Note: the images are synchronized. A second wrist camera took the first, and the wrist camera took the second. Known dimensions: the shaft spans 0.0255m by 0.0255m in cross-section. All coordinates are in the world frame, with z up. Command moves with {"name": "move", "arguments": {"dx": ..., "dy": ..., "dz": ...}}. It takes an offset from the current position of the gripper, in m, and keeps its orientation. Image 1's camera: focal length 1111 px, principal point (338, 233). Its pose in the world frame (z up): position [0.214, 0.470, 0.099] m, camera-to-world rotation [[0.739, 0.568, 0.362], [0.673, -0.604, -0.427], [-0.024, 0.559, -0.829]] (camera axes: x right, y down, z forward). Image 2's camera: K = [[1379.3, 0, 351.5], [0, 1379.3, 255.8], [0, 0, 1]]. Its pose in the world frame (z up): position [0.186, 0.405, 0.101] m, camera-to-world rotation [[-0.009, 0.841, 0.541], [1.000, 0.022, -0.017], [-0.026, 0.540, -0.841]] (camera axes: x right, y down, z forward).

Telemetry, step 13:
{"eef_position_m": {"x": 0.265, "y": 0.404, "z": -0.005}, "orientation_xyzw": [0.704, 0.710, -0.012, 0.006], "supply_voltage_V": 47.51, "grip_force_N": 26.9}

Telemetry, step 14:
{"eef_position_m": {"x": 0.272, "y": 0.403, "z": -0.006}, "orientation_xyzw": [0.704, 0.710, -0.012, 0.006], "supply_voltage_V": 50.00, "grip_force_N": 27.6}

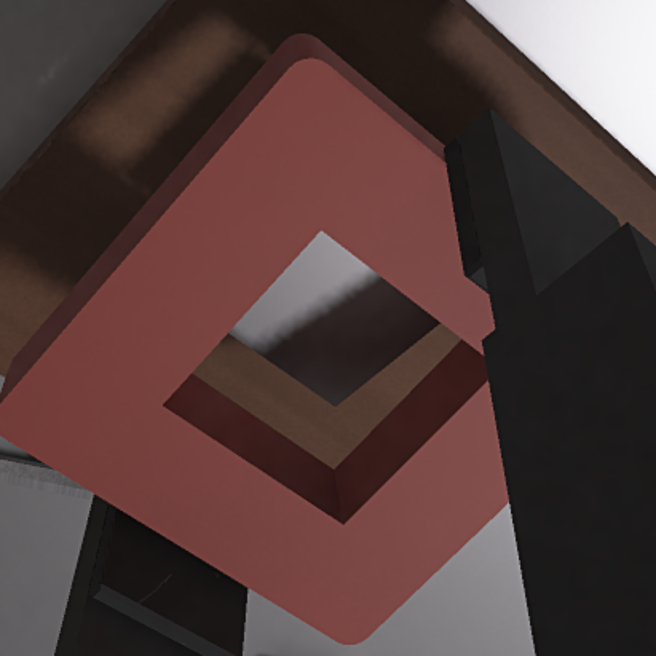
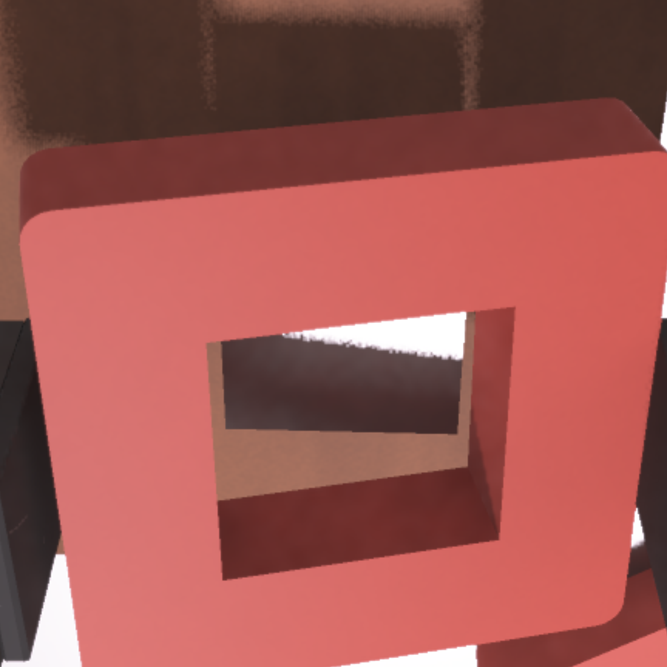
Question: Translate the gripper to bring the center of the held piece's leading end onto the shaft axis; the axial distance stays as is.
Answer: {"name": "move", "arguments": {"dx": 0.001, "dy": 0.000, "dz": 0.000}}

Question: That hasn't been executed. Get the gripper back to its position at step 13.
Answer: {"name": "move", "arguments": {"dx": -0.007, "dy": 0.001, "dz": 0.001}}

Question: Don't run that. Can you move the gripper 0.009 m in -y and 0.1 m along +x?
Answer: {"name": "move", "arguments": {"dx": 0.100, "dy": -0.009, "dz": 0.000}}
